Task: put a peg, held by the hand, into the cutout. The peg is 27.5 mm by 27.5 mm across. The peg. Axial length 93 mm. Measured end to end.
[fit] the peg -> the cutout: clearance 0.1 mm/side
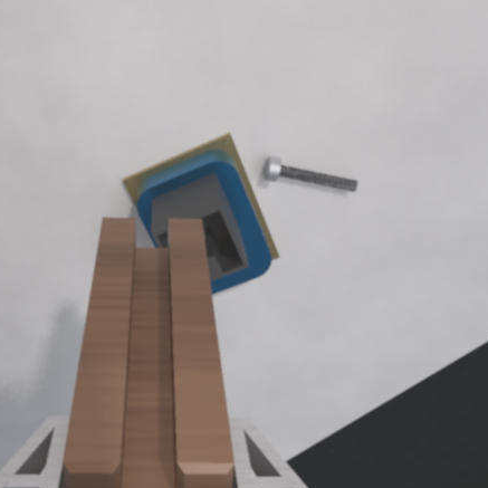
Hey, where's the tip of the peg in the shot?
x=151, y=259
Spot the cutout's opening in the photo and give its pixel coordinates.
x=200, y=250
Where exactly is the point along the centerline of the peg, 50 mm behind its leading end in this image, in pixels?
x=150, y=367
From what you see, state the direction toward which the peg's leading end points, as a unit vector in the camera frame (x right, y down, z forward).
[-0.01, -0.54, 0.84]
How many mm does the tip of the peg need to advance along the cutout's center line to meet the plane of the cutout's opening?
75 mm
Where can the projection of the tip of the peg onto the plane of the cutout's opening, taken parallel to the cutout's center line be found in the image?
x=152, y=165
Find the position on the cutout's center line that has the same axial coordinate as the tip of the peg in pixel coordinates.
x=214, y=361
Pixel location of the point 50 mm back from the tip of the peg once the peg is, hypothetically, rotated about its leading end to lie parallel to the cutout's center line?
x=150, y=367
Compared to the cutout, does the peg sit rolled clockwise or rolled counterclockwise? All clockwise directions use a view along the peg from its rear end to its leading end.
Clockwise
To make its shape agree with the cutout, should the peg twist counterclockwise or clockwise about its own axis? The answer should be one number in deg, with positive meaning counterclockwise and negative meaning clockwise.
25
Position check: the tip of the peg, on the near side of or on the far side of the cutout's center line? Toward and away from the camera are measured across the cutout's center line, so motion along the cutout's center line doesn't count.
Near side
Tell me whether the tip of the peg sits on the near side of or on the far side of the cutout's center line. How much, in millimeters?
Near side, 39 mm
